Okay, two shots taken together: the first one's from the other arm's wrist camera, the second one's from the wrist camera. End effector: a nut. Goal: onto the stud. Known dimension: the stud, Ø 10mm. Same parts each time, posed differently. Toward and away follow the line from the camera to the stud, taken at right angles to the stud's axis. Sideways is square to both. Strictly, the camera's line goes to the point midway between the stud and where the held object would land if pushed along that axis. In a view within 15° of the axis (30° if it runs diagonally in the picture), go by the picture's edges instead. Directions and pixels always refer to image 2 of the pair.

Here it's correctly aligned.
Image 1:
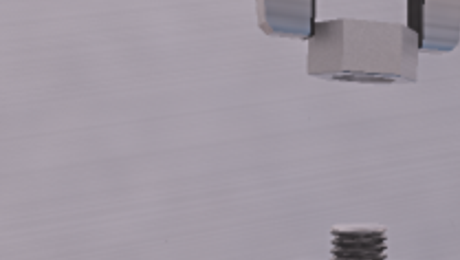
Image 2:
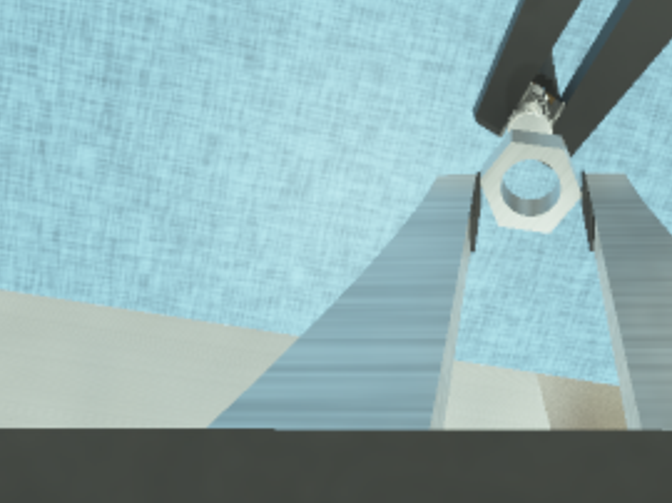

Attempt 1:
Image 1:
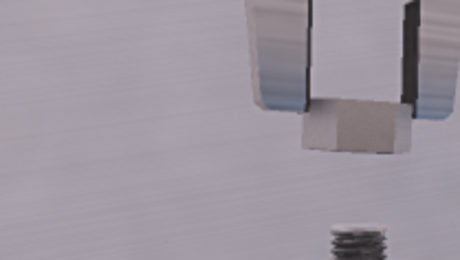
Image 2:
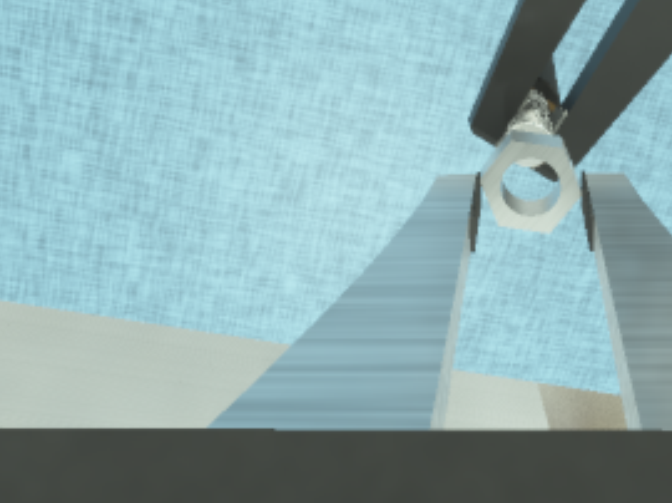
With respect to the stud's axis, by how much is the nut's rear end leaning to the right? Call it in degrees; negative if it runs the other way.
0
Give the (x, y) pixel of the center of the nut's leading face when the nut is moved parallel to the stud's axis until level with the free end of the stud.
(530, 152)

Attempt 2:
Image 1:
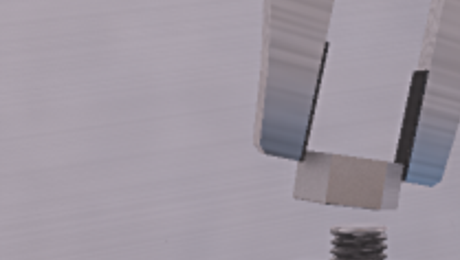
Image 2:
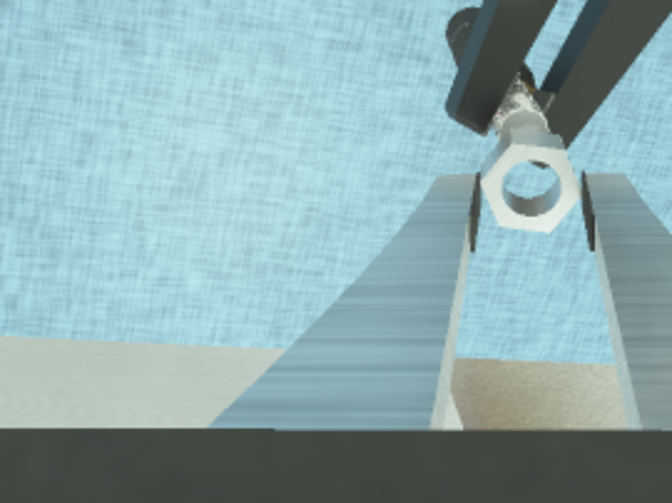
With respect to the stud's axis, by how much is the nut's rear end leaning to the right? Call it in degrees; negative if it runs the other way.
-6
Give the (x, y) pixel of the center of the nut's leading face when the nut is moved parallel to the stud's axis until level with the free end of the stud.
(525, 165)

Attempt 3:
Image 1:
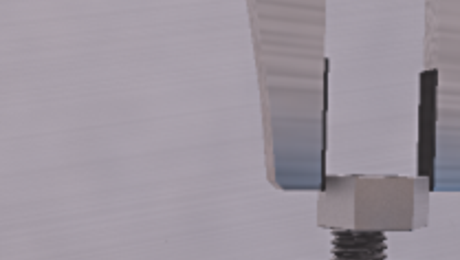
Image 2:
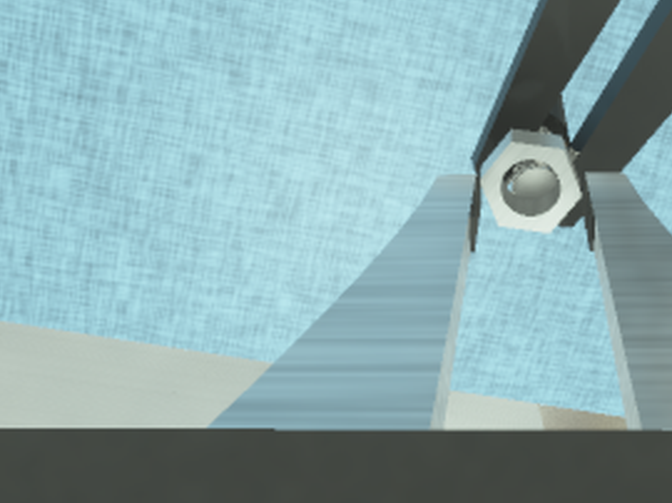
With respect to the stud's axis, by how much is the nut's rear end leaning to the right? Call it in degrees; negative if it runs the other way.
0
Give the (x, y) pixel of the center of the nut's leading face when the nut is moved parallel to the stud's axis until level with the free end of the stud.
(530, 171)

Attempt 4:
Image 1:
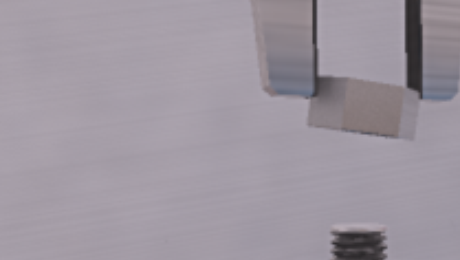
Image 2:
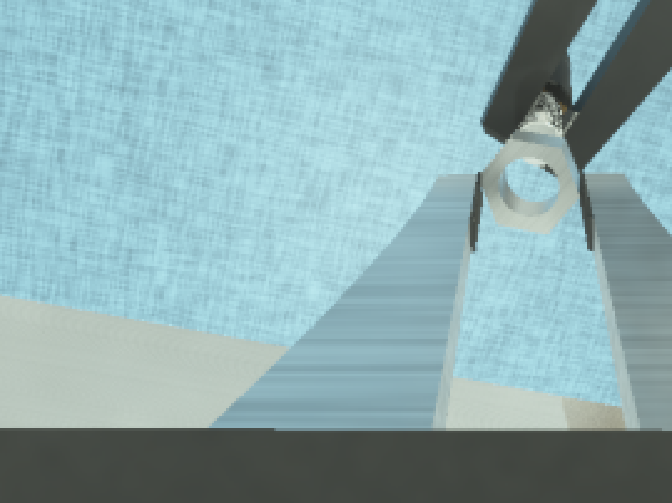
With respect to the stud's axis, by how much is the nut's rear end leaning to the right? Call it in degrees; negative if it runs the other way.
-5
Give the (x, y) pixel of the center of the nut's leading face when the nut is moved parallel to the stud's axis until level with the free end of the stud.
(536, 150)
